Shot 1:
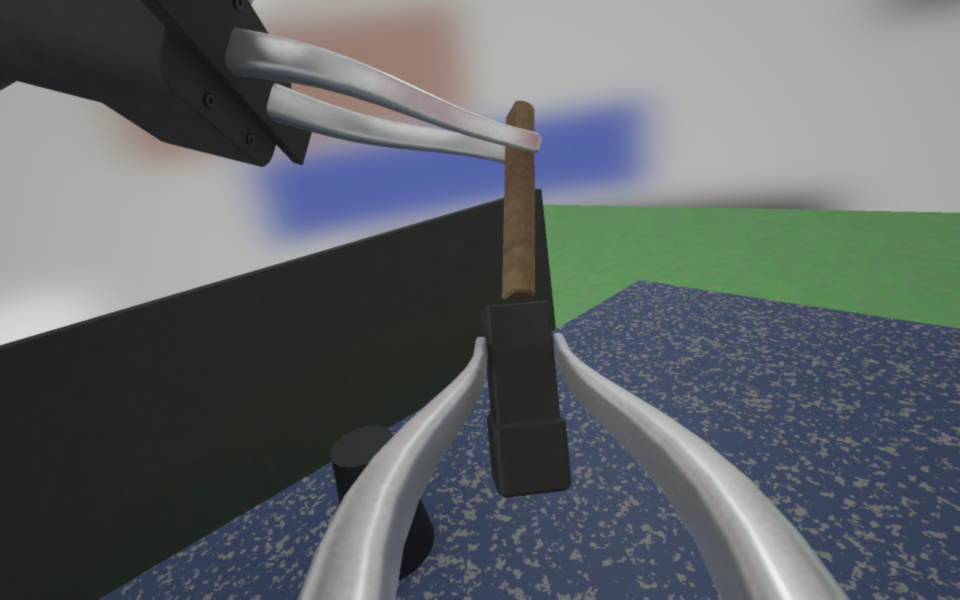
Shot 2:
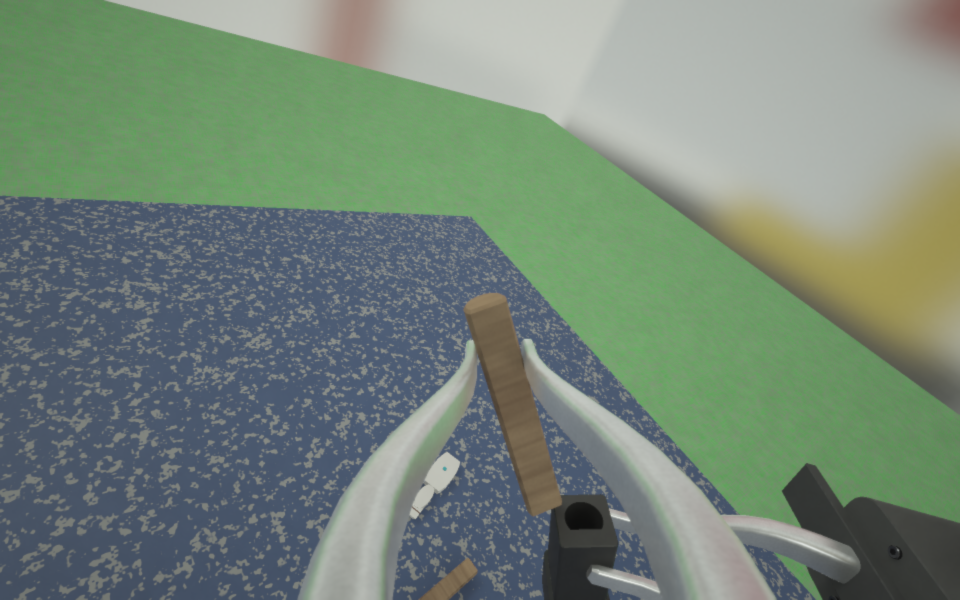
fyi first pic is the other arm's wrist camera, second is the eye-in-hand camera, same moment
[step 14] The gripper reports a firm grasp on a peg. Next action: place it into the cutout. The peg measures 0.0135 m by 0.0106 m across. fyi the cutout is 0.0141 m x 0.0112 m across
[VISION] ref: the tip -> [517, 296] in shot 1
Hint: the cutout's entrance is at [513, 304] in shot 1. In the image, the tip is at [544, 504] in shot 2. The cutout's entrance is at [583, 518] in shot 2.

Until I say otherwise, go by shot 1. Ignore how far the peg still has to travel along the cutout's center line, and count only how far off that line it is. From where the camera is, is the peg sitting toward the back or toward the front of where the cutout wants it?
back
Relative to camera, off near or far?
Far
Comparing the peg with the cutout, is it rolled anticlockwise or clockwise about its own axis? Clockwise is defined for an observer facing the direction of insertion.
anticlockwise
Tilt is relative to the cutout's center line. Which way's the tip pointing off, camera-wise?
Toward the camera.
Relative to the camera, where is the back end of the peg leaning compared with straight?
Away from the camera
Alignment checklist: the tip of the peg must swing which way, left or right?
right
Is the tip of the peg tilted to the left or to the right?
The tip is tilted to the left.
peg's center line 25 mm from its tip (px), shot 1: [517, 236]
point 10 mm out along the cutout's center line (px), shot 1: [510, 275]
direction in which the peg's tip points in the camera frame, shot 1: [-0.03, 0.95, -0.30]
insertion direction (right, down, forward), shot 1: [0.09, 0.99, -0.06]
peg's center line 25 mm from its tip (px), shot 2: [528, 453]
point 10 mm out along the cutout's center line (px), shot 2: [586, 501]
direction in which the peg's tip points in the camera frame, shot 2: [0.27, 0.89, 0.36]
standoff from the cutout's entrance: 3 mm
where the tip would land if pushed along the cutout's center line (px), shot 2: [543, 510]
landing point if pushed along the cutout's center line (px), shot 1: [517, 305]
